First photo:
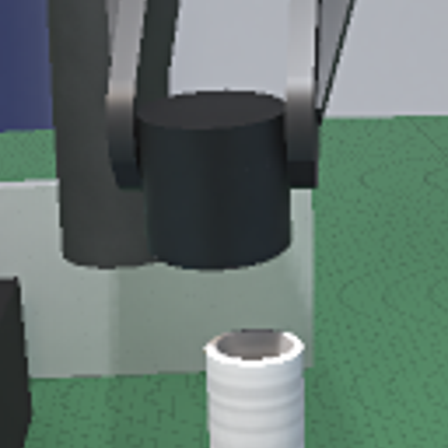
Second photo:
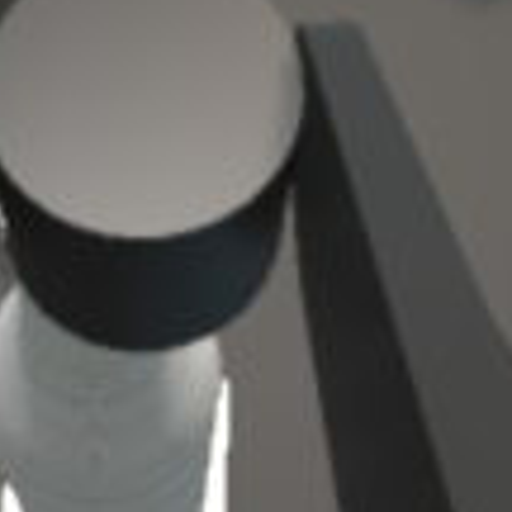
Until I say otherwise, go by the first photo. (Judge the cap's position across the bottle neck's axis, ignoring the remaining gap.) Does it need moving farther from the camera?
No.
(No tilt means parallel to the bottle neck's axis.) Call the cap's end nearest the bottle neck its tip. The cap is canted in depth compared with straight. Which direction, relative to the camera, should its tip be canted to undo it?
Toward the camera
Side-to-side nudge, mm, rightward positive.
3.6 mm
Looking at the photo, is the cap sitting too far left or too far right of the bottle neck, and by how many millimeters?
Too far left, 3.6 mm
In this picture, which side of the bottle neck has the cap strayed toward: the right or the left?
It has strayed toward the left.
